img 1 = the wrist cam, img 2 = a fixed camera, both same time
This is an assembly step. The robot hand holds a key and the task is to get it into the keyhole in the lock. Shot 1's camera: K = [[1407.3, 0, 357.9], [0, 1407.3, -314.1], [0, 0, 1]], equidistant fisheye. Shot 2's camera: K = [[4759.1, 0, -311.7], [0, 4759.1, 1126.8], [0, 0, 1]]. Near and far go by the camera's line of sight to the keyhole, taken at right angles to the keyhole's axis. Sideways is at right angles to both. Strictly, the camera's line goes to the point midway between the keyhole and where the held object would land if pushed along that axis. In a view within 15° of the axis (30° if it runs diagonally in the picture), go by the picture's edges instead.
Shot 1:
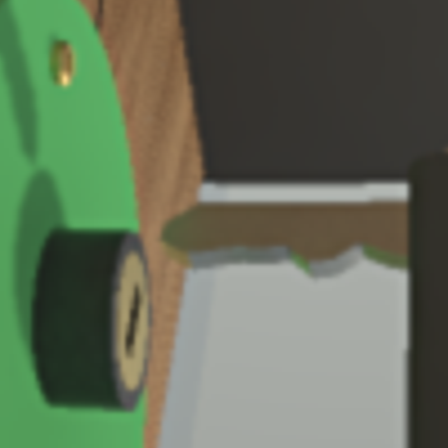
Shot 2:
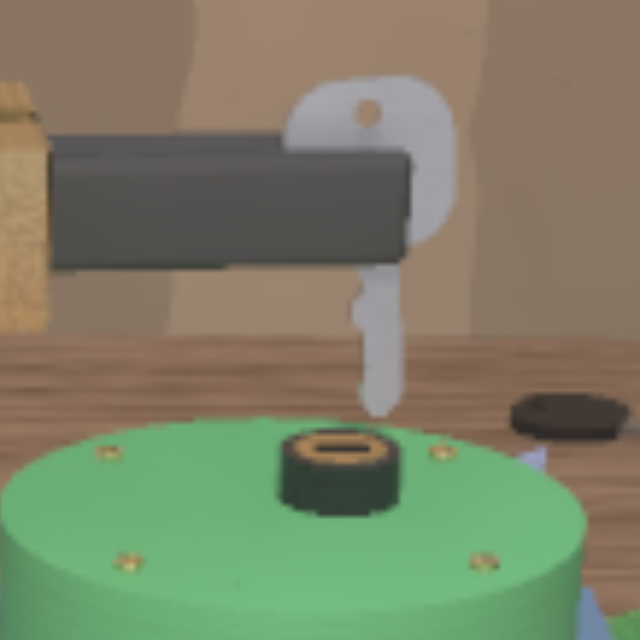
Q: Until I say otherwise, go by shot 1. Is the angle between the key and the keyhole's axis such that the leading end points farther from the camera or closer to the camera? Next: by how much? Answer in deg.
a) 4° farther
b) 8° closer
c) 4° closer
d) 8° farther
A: d
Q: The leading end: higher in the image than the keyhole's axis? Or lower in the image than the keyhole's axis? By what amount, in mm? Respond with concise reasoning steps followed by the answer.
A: Leading end at (165, 240), keyhole at (132, 321)
Gap along the axis ≈ 3.2 mm
Pushed straight in, it lands at (131, 239)
Its miss has a component of 82.1 px up in the image
Scale that way ≈ 10.4 px/mm
Offset = 82.1 / 10.4 = 7.9 mm
Answer: 7.9 mm higher
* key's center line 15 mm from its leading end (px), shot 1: (322, 240)
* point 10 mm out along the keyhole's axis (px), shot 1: (238, 324)
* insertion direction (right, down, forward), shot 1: [-1.00, 0.03, 0.05]
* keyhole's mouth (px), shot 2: (341, 448)
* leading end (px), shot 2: (377, 414)
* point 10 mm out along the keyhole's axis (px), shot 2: (345, 381)
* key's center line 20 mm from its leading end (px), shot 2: (372, 277)
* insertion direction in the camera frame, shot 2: [0.01, 0.89, 0.45]
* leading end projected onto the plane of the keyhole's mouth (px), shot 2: (376, 435)
